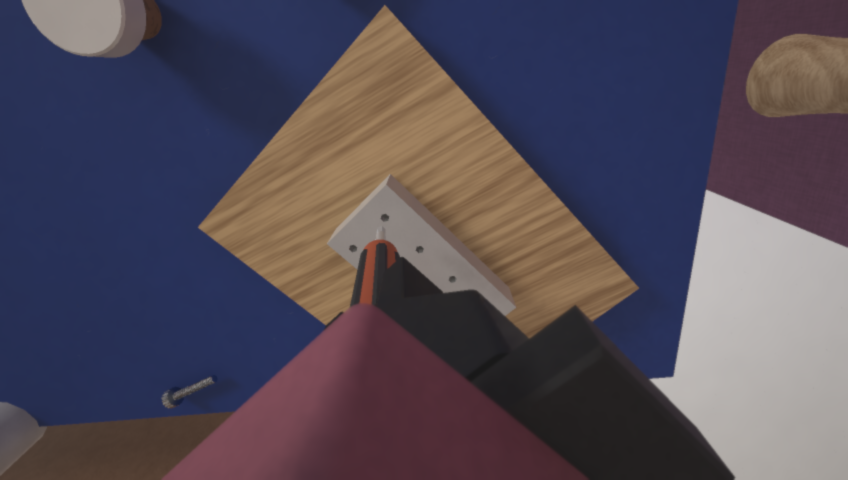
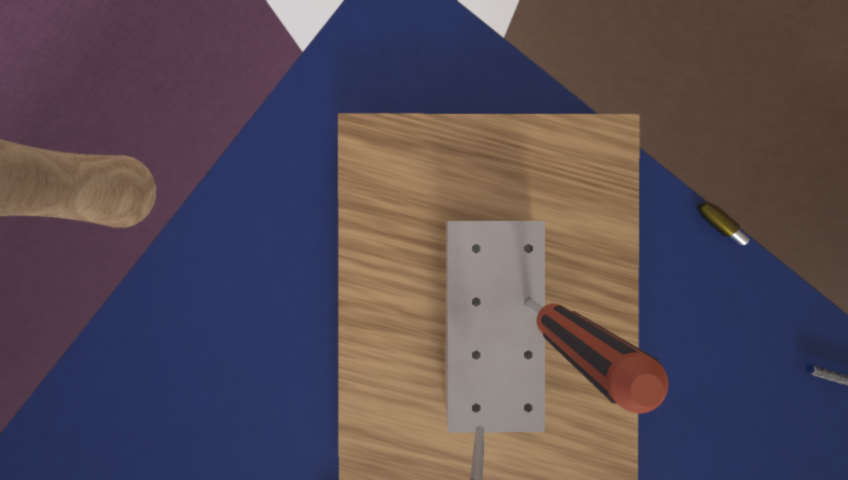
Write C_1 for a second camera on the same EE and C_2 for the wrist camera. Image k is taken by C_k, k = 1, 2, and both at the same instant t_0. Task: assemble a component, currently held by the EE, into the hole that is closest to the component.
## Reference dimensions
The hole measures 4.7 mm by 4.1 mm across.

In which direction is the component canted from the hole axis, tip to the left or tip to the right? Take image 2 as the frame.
Right

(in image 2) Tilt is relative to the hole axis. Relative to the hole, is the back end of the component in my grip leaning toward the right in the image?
No

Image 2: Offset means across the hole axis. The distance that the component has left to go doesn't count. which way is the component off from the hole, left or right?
left

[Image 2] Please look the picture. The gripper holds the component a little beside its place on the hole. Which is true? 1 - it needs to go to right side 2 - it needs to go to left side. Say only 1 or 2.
1

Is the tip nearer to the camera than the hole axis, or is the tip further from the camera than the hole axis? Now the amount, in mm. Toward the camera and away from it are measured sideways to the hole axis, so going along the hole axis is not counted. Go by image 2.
Further, 0.1 mm
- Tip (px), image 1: [381, 230]
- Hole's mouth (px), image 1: [384, 217]
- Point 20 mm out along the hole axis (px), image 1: [380, 232]
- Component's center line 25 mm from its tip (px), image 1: [380, 244]
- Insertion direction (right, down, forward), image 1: [0.00, -0.37, 0.93]
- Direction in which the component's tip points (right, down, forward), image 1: [-0.11, -0.24, 0.97]
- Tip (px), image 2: [480, 429]
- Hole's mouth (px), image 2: [476, 408]
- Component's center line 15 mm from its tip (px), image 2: [478, 451]
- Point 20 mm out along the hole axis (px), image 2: [482, 430]
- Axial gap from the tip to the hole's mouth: 18.6 mm
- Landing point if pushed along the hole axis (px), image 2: [474, 408]
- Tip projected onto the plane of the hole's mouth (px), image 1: [385, 216]
